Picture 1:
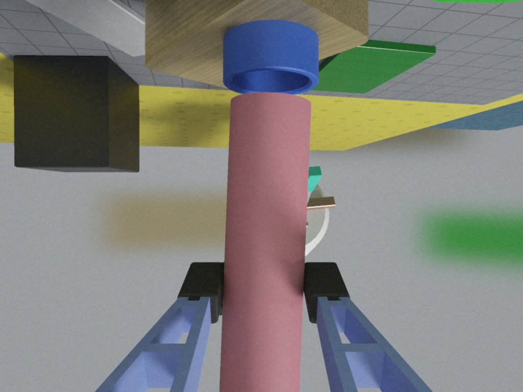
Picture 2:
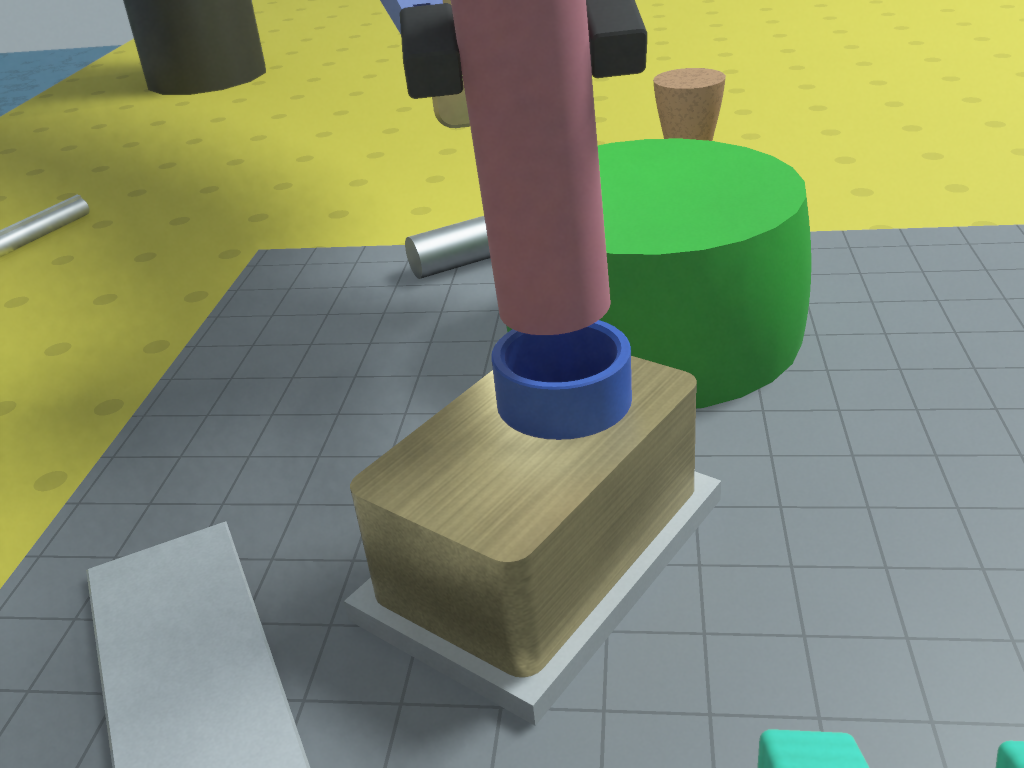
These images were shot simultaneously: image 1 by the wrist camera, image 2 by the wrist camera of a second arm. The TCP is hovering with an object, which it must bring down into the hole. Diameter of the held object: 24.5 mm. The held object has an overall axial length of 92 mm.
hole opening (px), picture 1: (270, 84)
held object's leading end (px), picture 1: (270, 103)
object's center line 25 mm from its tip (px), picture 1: (267, 185)
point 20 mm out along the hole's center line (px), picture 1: (270, 146)
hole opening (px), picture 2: (560, 349)
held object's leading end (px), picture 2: (554, 306)
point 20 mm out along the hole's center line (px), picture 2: (554, 266)
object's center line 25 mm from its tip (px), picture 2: (541, 199)
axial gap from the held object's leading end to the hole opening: 7.6 mm
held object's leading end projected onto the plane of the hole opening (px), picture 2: (556, 336)
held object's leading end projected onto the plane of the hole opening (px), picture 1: (270, 78)

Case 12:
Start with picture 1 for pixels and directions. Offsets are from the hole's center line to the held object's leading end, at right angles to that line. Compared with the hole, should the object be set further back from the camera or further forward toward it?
Further back

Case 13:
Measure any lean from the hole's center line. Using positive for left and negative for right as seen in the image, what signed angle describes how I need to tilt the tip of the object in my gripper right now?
2°

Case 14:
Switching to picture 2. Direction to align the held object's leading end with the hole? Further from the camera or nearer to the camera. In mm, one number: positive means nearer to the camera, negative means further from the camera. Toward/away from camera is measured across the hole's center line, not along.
+5.8
